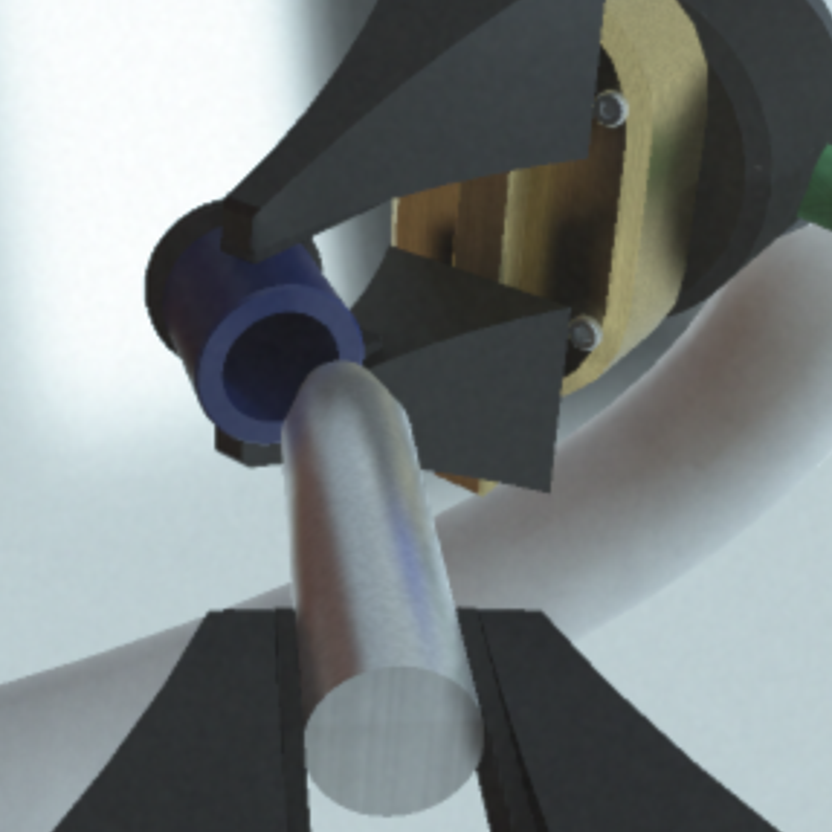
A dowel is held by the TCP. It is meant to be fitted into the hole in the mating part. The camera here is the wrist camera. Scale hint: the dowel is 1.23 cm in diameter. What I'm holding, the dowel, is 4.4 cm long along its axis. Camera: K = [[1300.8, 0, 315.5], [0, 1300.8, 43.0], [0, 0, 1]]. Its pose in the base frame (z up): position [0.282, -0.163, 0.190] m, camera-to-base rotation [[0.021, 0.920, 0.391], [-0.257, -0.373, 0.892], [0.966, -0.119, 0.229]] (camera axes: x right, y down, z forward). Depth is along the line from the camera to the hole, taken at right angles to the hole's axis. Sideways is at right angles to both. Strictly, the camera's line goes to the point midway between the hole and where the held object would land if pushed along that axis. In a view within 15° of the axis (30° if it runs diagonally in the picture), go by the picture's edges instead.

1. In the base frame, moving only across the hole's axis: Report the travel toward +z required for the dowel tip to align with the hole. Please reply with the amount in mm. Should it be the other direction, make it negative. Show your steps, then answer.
Move to the right ≈ -3.6 mm, along [-0.39, 0.09, 0.91]
Move away from the viewer ≈ 0.8 mm, along [0.91, -0.08, 0.40]
z: -3.6 × 0.91 + 0.8 × 0.4 = -3.0 mm
Answer: -3.0

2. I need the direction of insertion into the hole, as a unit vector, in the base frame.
[0.11, 0.99, -0.05]

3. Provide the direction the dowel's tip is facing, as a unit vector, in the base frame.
[0.13, 0.97, 0.19]

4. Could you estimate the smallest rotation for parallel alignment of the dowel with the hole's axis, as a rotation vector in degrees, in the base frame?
[-14, 2, 1]

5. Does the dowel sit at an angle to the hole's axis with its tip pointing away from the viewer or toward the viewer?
Away

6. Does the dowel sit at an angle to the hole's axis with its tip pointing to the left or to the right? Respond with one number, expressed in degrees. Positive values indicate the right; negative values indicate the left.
+12

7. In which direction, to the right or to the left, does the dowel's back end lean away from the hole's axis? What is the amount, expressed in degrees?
Left, 12°
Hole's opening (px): (281, 367)
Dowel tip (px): (339, 397)
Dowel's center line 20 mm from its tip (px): (359, 521)
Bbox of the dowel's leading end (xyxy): [299, 361, 379, 432]
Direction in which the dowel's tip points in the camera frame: [-0.07, -0.26, 0.96]
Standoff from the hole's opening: 11.2 mm
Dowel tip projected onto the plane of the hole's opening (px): (306, 343)
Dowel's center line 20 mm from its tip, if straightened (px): (413, 516)
